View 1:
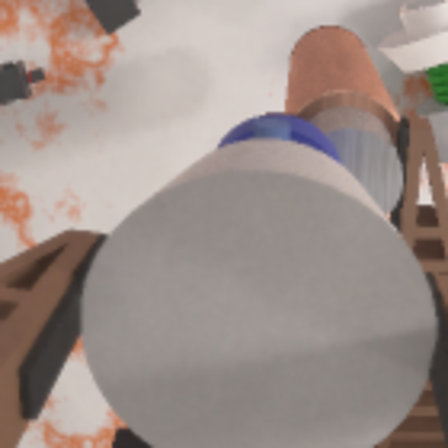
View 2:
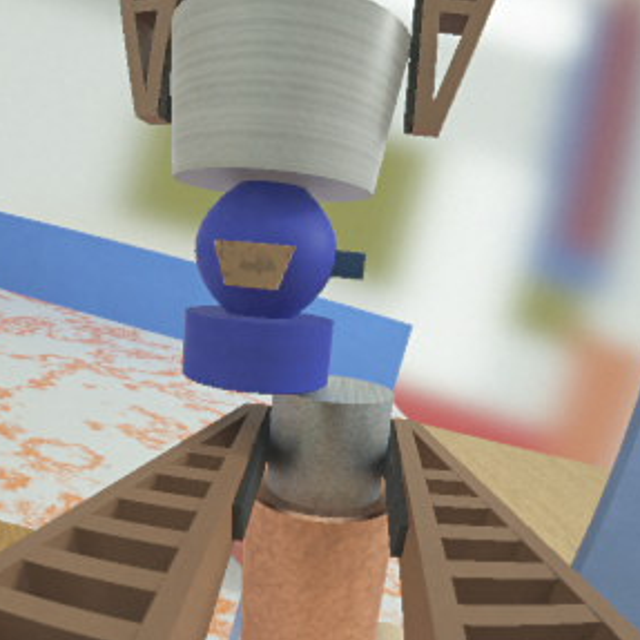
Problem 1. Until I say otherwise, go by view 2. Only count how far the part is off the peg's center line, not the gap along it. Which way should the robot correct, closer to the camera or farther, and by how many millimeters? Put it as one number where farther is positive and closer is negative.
-1 mm
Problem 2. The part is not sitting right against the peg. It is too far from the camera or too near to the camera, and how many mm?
Too far from the camera, by 1 mm.
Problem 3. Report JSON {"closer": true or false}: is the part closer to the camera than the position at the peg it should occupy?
{"closer": false}
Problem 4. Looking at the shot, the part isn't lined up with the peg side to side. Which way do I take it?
Right
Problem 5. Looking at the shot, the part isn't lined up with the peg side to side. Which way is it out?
Left
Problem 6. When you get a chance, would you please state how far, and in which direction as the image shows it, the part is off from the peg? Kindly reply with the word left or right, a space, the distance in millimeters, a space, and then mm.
left 13 mm
